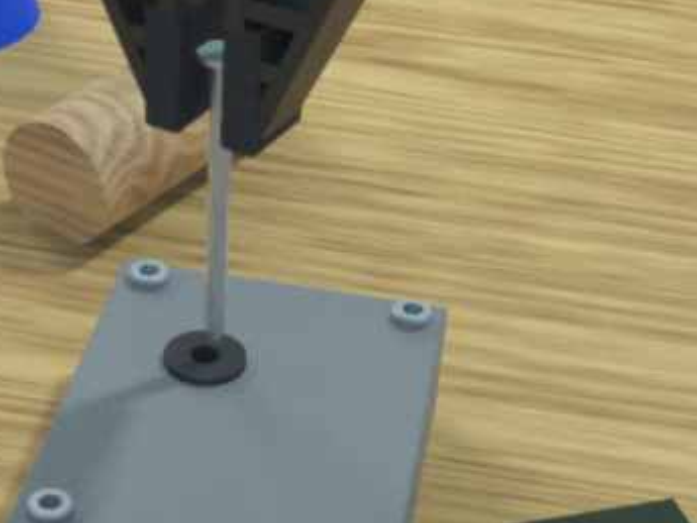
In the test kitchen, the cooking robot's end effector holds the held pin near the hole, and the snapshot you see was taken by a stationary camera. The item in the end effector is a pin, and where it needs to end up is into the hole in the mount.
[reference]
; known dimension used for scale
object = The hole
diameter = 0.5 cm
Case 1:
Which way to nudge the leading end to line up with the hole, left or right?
left

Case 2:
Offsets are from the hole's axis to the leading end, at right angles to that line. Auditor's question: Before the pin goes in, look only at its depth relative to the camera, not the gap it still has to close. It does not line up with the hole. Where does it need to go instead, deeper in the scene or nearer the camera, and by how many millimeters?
Deeper in the scene, 1.0 mm

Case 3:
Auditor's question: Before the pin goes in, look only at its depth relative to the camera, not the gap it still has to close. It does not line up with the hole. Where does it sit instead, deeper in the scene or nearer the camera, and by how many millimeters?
Nearer the camera, 1.0 mm

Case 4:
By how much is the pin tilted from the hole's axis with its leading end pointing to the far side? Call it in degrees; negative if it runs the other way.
-2

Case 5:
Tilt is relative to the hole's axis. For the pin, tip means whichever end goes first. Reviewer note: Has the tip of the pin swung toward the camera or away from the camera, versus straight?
The tip has swung 2° toward the camera.

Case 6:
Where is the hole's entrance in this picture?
(205, 354)

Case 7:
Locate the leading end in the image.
(214, 347)

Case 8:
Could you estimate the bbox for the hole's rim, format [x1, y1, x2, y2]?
[189, 345, 220, 363]

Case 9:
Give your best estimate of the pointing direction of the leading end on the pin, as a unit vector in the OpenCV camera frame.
[-0.06, 0.82, 0.57]

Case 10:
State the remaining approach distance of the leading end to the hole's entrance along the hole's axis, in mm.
2.1 mm

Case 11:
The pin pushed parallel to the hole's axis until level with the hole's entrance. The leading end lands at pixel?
(213, 358)

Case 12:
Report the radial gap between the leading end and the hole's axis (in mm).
1.7 mm
